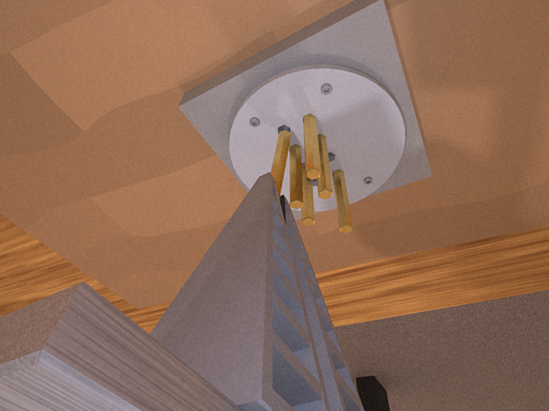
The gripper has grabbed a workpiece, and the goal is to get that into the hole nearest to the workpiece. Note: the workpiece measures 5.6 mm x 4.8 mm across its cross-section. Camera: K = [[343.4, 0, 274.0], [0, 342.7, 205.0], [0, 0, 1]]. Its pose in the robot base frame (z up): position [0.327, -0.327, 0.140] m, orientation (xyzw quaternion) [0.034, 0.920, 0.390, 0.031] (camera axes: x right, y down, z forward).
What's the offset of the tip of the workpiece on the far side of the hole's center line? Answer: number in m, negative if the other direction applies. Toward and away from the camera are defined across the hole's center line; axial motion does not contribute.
0.000
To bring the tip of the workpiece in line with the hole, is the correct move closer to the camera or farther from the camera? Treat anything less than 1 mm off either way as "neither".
neither
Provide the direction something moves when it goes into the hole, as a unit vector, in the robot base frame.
[0.00, 0.00, -1.00]
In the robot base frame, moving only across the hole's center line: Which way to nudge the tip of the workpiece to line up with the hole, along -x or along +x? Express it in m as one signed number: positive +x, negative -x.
0.000
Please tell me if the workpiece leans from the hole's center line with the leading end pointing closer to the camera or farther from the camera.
closer
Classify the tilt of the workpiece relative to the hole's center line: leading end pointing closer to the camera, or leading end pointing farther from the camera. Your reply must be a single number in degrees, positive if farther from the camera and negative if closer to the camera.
-3
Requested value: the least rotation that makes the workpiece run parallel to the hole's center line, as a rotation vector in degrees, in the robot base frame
[3, -7, 0]
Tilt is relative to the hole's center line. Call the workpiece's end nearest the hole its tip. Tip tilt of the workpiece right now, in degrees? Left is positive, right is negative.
-6°
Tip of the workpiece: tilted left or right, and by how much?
Right by 6°
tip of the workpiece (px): (285, 134)
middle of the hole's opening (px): (284, 130)
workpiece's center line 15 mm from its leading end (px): (280, 159)
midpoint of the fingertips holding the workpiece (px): (274, 190)
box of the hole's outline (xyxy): [277, 124, 290, 136]
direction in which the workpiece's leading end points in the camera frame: [0.14, -0.75, 0.64]
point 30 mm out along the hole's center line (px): (283, 178)
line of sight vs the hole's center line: 34°
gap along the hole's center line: 0.003 m
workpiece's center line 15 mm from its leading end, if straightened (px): (284, 157)
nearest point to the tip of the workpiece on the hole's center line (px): (283, 134)
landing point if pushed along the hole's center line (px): (285, 131)
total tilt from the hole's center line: 7°
